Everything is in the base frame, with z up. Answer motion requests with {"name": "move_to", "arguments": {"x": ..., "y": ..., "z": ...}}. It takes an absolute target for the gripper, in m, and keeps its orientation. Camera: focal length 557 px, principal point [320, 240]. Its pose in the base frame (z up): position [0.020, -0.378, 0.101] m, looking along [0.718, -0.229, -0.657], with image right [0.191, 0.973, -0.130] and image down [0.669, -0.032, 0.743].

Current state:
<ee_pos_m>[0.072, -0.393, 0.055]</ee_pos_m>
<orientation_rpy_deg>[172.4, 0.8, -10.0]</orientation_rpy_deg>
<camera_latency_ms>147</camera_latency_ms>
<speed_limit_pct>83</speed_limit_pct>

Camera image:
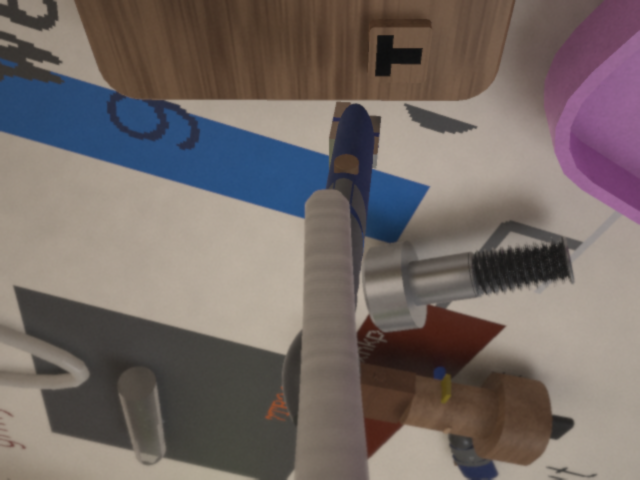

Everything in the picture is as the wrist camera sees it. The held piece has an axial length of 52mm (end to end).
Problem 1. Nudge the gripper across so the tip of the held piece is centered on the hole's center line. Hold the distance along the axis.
{"name": "move_to", "arguments": {"x": 0.068, "y": -0.385, "z": 0.054}}

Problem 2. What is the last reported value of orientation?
[172.4, 0.8, -10.0]

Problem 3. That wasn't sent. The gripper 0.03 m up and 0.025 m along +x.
{"name": "move_to", "arguments": {"x": 0.097, "y": -0.393, "z": 0.085}}
